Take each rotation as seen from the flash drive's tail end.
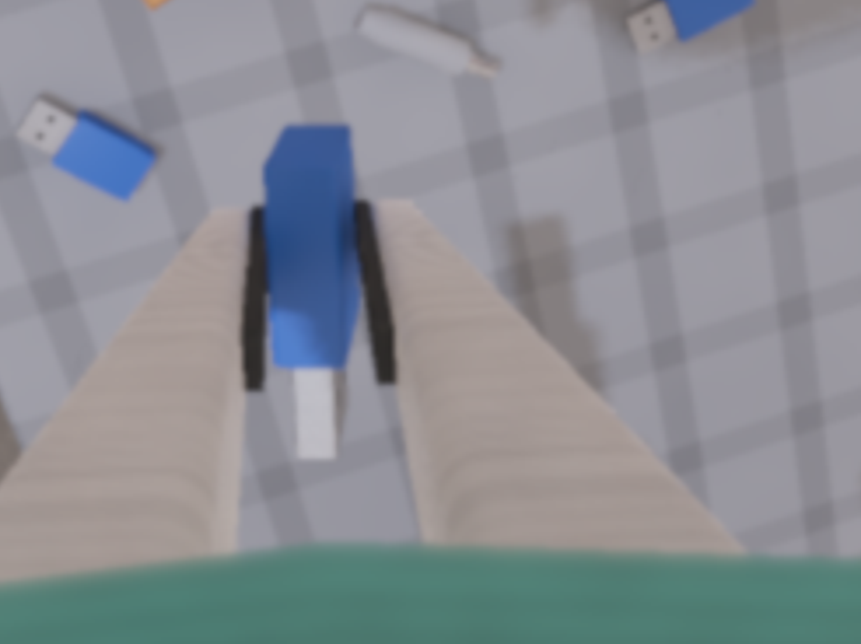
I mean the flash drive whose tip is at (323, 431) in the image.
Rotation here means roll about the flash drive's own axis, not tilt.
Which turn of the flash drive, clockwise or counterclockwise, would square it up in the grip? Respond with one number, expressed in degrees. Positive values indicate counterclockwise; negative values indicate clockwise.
+9
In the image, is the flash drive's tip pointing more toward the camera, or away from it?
Away
